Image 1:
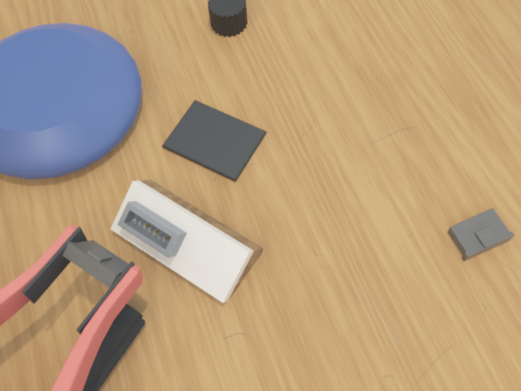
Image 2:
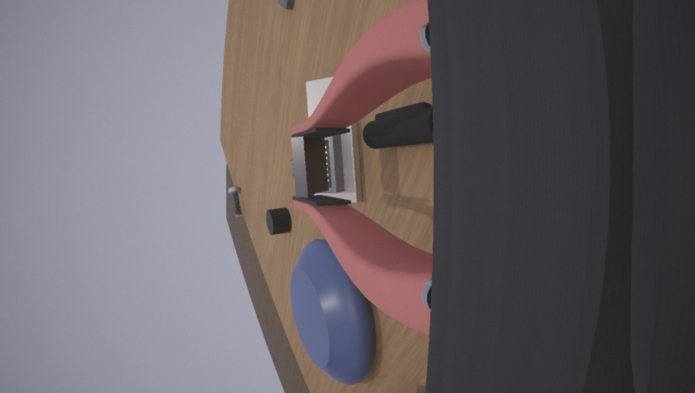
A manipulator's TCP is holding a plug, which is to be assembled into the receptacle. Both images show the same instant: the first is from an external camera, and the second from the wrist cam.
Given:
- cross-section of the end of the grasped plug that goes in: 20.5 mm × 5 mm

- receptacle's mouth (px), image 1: [147, 229]
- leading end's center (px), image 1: [112, 259]
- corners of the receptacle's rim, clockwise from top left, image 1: [129, 209], [171, 236], [165, 249], [123, 222]
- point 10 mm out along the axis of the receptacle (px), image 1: [133, 231]
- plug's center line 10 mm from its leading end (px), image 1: [95, 263]
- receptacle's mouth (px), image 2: [324, 163]
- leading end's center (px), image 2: [321, 164]
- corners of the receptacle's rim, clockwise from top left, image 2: [317, 140], [328, 139], [332, 187], [321, 187]
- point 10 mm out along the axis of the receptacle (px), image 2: [311, 165]
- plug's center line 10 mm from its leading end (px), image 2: [306, 166]
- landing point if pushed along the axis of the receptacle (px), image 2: [345, 161]
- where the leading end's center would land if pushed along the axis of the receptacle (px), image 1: [137, 253]
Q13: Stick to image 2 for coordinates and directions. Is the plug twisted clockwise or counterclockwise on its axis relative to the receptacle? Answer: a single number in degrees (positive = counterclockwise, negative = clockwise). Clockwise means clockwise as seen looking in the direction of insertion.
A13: 0.0
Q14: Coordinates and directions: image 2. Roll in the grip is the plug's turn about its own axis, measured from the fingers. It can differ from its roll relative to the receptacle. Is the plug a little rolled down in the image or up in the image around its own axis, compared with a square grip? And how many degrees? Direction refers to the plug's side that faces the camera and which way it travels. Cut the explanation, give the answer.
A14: up, 1.4°
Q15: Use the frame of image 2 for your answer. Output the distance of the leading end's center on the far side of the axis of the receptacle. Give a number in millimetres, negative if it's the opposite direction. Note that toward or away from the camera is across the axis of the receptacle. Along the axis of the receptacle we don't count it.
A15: -11
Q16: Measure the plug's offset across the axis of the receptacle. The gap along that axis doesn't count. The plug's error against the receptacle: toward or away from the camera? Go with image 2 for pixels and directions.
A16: Toward
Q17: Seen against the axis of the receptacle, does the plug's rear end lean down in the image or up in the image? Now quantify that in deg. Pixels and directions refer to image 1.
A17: up, 0.3°
